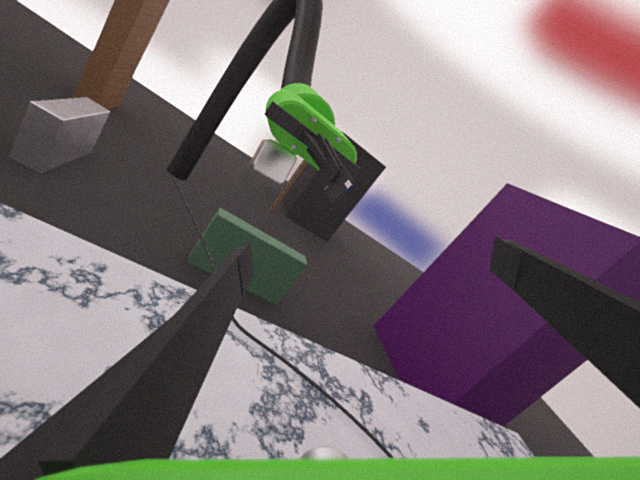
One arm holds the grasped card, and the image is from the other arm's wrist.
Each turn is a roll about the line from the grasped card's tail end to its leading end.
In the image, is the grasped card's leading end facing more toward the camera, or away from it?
toward

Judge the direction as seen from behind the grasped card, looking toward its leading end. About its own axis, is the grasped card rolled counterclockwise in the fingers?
yes
